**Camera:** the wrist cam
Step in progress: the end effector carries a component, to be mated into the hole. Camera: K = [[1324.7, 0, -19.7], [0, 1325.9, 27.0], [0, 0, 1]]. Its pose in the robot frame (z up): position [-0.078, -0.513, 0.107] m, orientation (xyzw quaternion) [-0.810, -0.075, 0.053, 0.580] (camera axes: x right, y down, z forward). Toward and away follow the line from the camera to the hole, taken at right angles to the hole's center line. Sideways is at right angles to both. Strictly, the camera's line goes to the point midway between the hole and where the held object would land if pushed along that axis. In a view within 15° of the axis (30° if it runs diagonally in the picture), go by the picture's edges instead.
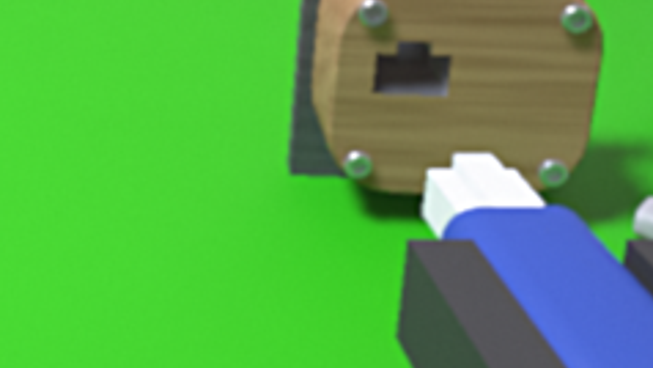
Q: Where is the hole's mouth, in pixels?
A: [411, 74]

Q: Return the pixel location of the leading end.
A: [467, 191]

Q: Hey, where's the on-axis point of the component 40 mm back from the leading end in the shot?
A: [596, 356]

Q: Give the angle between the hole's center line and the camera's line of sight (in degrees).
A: 23.7°

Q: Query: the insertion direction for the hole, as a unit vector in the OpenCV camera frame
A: [0.10, -0.32, 0.94]

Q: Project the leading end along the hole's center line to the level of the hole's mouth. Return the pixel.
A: [404, 79]

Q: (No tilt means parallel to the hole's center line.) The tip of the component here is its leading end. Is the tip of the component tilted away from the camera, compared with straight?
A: No

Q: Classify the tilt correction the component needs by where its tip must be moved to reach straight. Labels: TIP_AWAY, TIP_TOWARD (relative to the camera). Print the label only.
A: TIP_AWAY

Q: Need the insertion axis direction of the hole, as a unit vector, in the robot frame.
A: [-0.08, 1.00, 0.00]

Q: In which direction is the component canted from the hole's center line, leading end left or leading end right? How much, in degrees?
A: Left, 4.7°

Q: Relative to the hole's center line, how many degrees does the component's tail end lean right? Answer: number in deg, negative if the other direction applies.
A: 4.7

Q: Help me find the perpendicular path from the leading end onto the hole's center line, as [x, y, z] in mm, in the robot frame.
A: [1.0, 0.1, 0.9]

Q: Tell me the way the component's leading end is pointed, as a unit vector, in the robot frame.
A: [-0.18, 0.98, 0.01]

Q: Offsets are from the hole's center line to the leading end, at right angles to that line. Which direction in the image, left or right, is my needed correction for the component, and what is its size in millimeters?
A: Right, 1.4 mm

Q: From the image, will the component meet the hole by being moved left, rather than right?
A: No
